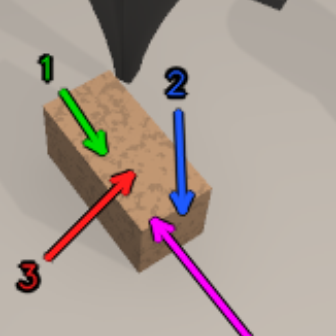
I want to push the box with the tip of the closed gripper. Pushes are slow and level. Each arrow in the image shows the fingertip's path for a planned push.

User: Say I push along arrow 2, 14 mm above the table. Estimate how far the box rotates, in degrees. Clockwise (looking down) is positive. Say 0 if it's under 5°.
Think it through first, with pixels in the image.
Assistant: The push goes from (178, 112) to (182, 211).
In the image, it goes mostly down.
The center of mass is at (123, 170). Projected to the push's height, it's at (123, 175).
The push's line passes right of the center of mass.
Pushing down, right of the center of mass, turns it clockwise.
Answer: 19
